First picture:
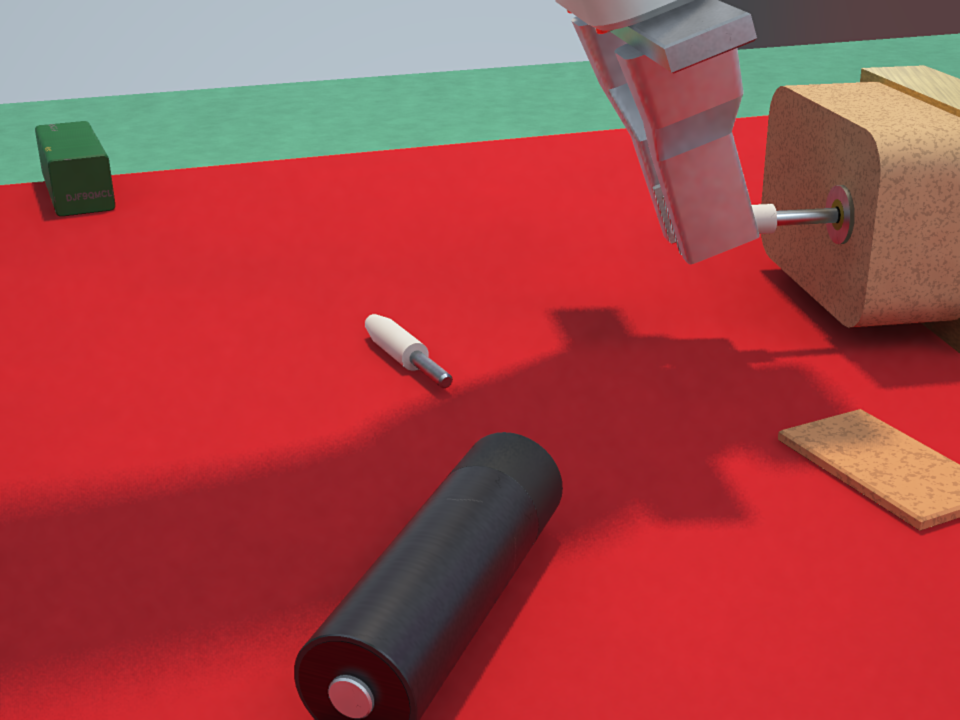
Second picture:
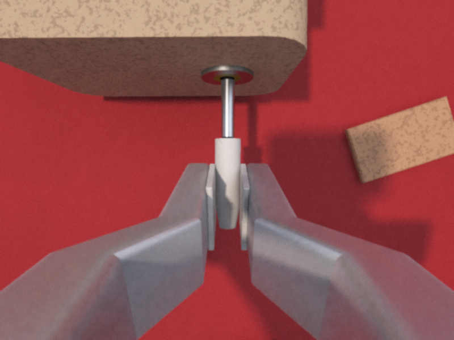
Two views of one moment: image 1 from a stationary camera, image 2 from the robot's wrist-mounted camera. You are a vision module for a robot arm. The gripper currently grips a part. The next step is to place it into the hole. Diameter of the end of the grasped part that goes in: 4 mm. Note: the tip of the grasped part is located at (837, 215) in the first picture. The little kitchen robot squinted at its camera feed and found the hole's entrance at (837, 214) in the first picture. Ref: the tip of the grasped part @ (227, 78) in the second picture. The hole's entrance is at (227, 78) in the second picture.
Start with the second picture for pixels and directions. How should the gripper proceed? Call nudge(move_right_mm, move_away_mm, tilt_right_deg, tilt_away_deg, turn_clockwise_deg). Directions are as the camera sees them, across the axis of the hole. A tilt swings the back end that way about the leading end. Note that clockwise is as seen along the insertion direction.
nudge(-0.2, 0.0, 0, 0, 0)
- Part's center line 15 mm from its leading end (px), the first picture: (782, 218)
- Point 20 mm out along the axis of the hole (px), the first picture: (765, 218)
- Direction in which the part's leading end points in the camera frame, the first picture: [0.99, -0.07, 0.12]
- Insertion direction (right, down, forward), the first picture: [0.99, -0.07, 0.12]
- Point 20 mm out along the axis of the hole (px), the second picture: (227, 145)
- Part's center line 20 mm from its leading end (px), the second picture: (227, 145)
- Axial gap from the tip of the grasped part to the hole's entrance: 0.2 mm
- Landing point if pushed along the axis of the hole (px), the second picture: (227, 78)
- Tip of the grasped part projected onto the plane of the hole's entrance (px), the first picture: (837, 215)
